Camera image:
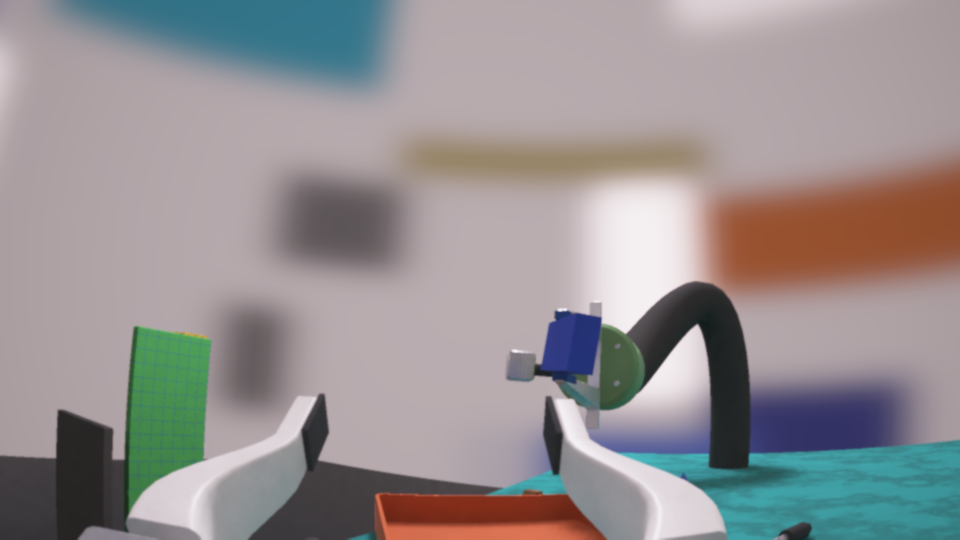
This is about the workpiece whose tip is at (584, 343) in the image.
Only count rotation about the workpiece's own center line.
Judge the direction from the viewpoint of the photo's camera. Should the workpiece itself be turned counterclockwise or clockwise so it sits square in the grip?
Counterclockwise
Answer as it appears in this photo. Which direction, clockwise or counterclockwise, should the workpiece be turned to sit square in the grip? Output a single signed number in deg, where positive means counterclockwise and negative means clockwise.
7
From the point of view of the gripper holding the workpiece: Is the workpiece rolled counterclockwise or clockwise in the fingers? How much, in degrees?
Counterclockwise, 7°
